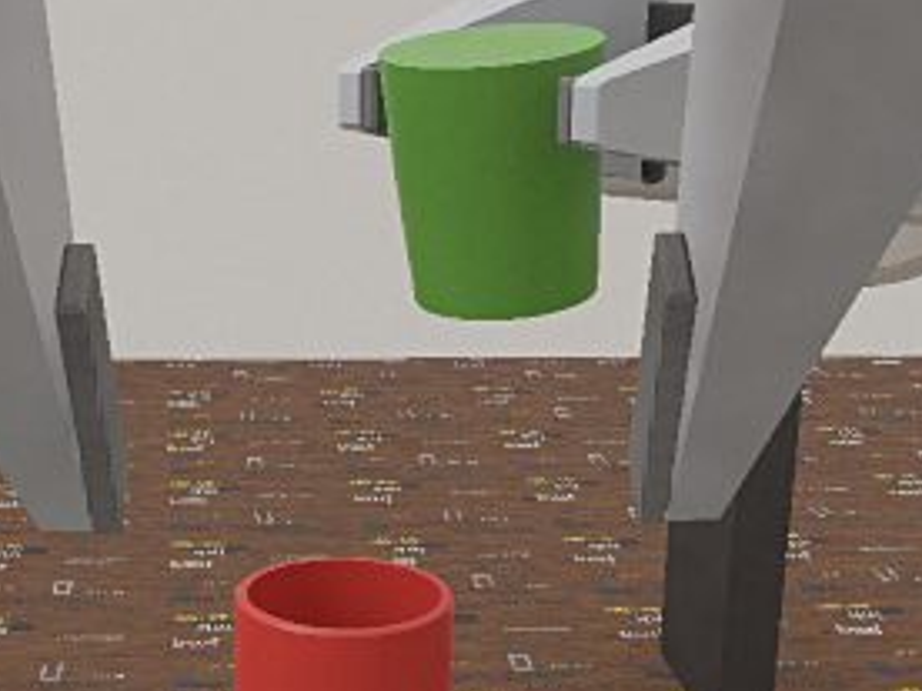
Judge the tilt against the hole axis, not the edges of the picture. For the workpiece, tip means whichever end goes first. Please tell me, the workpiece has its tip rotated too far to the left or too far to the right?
Too far to the right.
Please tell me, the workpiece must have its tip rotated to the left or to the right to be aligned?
To the left.
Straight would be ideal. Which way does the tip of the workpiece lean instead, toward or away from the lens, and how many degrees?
Away from the lens, 6°
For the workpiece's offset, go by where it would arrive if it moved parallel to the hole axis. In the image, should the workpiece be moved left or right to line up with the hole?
Left
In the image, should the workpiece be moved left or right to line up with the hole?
Left
